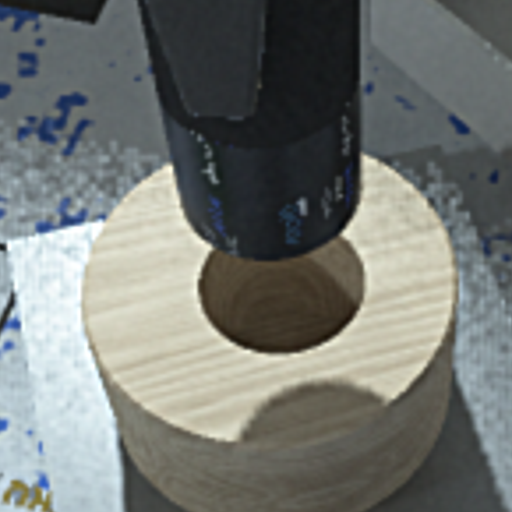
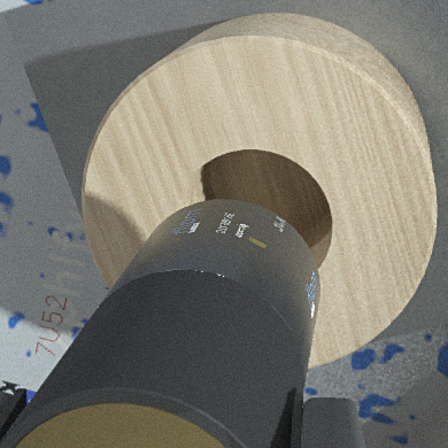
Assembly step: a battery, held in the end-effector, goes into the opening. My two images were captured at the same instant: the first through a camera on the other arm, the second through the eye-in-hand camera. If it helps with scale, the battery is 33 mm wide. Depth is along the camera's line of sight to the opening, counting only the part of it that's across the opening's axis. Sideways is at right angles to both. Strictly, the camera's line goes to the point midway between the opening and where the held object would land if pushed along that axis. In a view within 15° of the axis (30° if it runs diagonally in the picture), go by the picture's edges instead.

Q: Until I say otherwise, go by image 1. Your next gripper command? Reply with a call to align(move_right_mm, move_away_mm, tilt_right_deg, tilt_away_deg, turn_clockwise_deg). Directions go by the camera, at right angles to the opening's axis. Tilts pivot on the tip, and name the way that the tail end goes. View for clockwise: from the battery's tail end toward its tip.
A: align(0.0, -0.1, 0, 0, 0)
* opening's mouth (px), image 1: (282, 282)
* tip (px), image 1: (271, 187)
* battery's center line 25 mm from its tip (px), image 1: (260, 91)
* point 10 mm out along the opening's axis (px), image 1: (278, 253)
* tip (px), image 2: (228, 286)
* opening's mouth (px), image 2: (253, 225)
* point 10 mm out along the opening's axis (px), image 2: (246, 243)
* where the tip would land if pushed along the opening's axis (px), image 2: (254, 225)
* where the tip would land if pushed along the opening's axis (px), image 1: (281, 282)
